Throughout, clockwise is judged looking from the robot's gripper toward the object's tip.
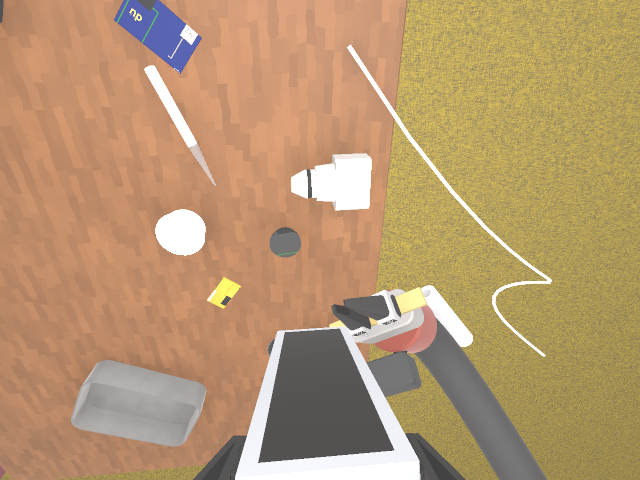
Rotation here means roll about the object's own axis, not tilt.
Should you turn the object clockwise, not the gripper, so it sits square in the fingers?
Yes

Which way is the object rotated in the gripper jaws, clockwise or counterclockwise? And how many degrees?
2° counterclockwise
